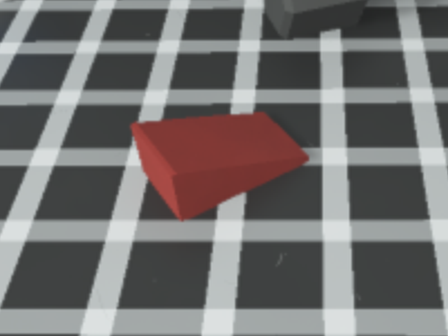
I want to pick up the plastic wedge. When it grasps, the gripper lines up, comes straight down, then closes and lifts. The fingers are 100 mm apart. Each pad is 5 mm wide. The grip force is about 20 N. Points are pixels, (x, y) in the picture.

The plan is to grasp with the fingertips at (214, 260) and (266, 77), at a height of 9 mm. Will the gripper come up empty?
Yes
